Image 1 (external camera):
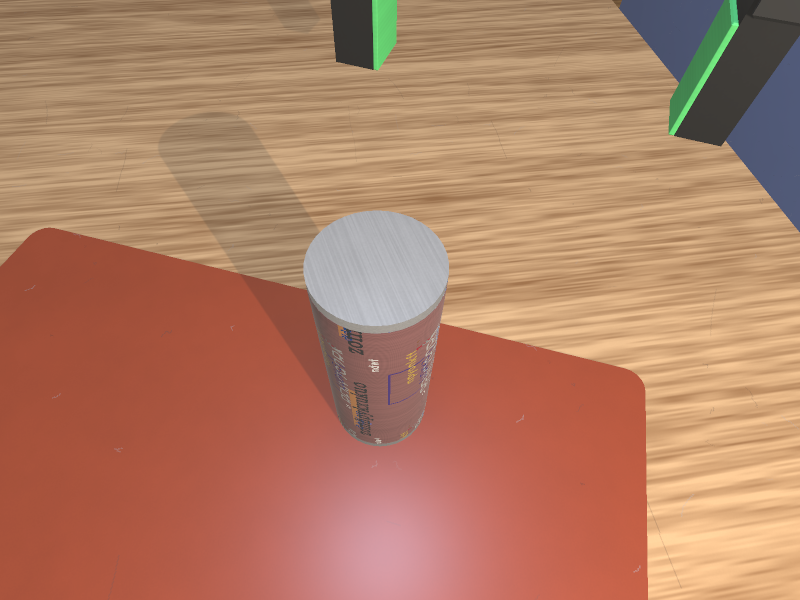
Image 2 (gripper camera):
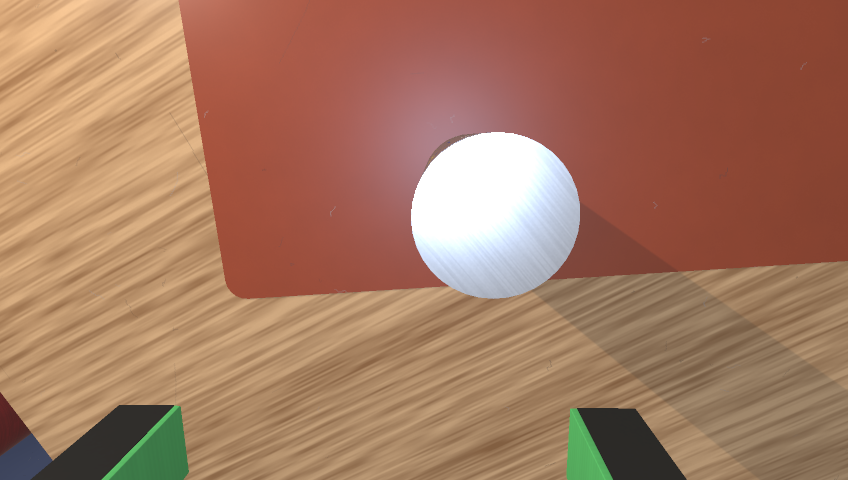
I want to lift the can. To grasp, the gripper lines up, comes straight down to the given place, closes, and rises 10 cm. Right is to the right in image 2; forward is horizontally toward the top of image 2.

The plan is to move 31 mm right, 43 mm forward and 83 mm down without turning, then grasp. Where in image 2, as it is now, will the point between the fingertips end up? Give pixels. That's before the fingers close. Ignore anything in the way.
(481, 204)

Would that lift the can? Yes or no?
Yes
